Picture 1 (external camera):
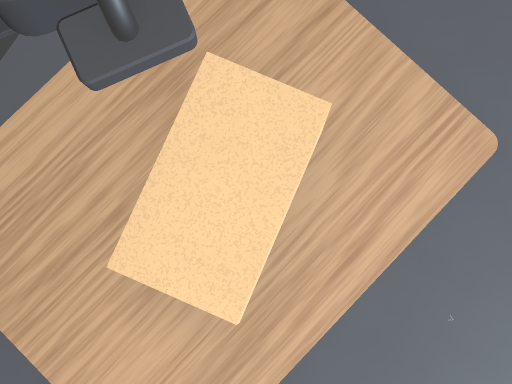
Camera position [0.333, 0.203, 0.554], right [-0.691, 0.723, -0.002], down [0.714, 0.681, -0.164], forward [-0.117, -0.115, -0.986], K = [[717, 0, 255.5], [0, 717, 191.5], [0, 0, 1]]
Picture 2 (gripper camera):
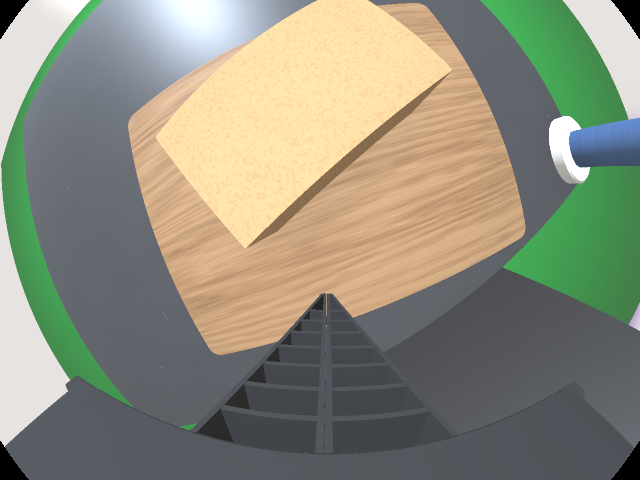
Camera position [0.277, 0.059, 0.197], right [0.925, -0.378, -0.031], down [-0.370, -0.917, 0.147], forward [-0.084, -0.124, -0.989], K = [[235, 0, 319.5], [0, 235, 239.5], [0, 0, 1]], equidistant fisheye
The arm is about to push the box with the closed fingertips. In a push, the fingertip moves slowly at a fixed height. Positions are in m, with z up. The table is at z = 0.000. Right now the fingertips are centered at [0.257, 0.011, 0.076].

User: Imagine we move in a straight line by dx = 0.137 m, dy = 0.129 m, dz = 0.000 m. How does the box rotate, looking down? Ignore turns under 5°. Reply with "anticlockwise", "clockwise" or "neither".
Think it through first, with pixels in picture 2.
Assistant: The push goes from [326, 301] to [442, 37].
In picture 2, it goes mostly up.
The center of mass is at [305, 110]. Projected to the push's height, it's at [300, 87].
The push's line passes right of the center of mass.
Pushing up, right of the center of mass, turns it counterclockwise.
Answer: anticlockwise
